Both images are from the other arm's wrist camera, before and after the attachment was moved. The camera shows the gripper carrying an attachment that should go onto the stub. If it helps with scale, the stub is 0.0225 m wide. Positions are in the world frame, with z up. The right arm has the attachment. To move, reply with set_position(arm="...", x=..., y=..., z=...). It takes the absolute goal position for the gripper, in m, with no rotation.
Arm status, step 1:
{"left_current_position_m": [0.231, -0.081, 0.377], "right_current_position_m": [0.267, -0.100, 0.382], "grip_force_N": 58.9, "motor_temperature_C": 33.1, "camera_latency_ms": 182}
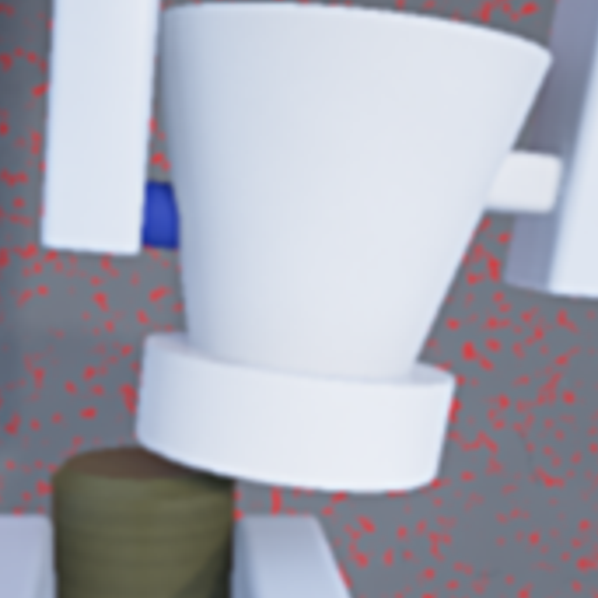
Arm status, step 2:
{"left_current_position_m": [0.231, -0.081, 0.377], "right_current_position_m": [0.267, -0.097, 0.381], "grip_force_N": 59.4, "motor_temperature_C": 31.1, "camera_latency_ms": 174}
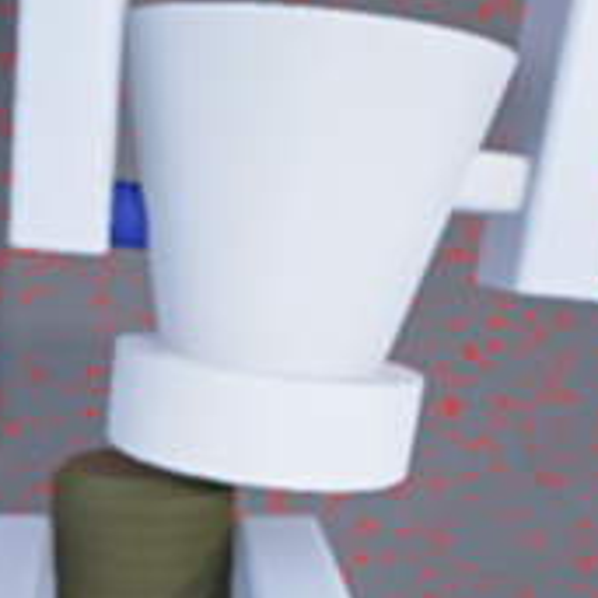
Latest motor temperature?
31.1 C

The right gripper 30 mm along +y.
set_position(arm="right", x=0.267, y=-0.067, z=0.381)

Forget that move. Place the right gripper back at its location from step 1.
set_position(arm="right", x=0.267, y=-0.100, z=0.382)
